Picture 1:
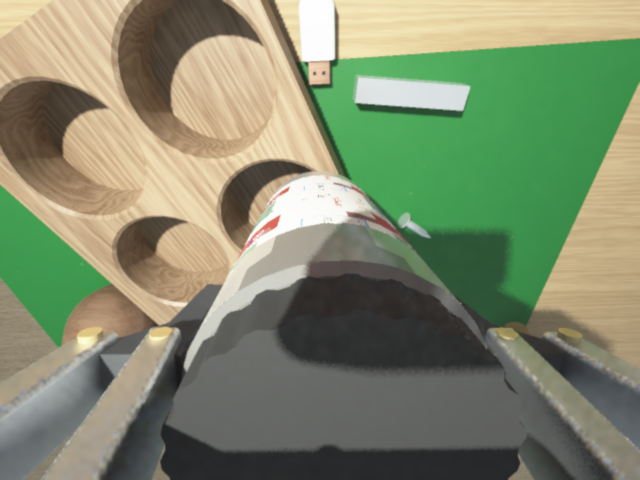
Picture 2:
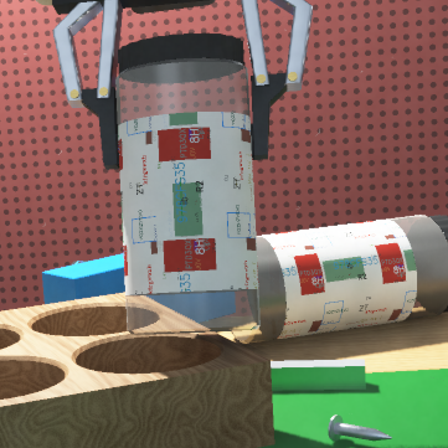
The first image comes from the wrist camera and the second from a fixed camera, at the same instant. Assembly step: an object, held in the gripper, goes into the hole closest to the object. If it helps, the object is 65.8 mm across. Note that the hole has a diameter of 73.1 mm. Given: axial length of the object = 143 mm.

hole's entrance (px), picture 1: (280, 219)
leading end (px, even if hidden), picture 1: (319, 227)
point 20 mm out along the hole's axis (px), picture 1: (277, 237)
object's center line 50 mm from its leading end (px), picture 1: (322, 259)
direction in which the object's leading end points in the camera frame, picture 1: [-0.03, -0.35, 0.93]
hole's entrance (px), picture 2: (147, 351)
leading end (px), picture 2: (193, 331)
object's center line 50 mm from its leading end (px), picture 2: (188, 231)
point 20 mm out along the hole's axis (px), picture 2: (144, 313)
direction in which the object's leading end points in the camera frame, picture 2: [0.04, 1.00, -0.03]
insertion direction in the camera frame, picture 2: [0.10, 0.97, 0.21]
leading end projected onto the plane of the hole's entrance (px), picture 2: (194, 349)
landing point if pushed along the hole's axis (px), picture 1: (318, 219)

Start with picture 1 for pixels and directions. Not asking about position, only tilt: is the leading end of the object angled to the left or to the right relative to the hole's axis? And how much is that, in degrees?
right, 1 degree

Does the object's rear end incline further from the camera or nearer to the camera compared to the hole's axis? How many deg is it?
nearer, 14 degrees

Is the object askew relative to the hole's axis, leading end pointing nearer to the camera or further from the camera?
further

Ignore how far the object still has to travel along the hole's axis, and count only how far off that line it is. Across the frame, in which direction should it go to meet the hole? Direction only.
left

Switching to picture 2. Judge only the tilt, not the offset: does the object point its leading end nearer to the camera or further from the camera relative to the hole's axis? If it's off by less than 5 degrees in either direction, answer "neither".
nearer

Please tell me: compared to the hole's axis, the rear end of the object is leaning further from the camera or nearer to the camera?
further
